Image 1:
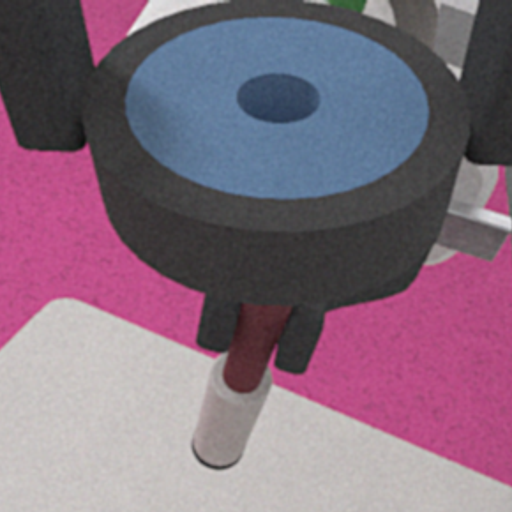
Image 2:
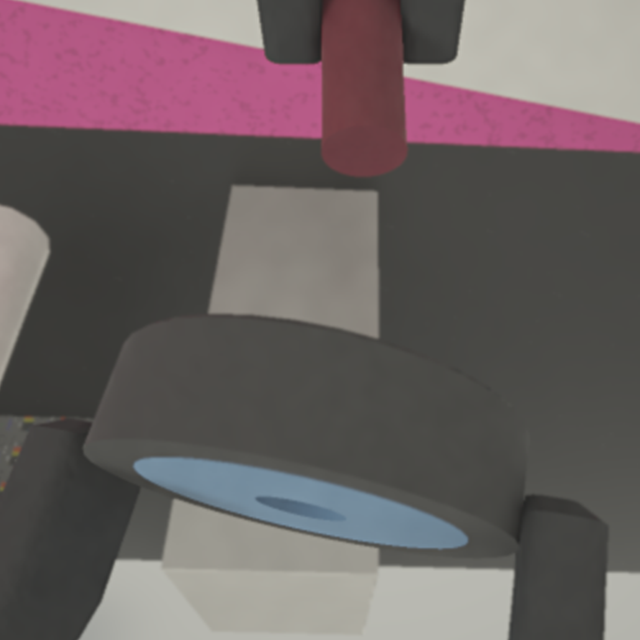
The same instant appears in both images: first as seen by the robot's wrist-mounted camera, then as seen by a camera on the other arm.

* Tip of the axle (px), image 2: [364, 152]
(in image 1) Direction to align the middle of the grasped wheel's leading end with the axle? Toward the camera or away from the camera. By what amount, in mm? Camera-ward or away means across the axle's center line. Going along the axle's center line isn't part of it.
12.2 mm away
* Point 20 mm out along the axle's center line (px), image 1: [314, 165]
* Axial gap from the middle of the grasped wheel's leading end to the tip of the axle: 26.6 mm
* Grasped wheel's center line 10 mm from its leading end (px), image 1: [278, 113]
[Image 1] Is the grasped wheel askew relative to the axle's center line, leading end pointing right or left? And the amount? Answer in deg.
13° right
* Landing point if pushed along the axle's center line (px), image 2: [325, 207]
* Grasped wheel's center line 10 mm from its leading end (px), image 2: [305, 489]
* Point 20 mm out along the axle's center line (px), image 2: [367, 316]
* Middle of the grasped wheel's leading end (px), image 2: [325, 405]
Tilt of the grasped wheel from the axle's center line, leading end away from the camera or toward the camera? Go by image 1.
Toward
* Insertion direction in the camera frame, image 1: [-0.24, 0.40, 0.88]
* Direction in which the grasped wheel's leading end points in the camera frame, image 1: [-0.04, 0.53, 0.85]
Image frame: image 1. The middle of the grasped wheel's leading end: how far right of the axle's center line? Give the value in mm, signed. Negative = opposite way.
-4.5
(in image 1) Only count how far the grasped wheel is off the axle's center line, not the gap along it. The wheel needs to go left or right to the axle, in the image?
Right
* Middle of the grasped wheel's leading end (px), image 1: [277, 180]
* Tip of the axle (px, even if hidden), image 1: [286, 247]
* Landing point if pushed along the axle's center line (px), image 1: [245, 292]
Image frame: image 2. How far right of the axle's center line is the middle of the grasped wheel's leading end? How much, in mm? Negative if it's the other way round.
-4.8
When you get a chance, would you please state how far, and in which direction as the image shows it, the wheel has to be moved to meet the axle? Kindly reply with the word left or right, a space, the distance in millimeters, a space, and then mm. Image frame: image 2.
right 4.8 mm
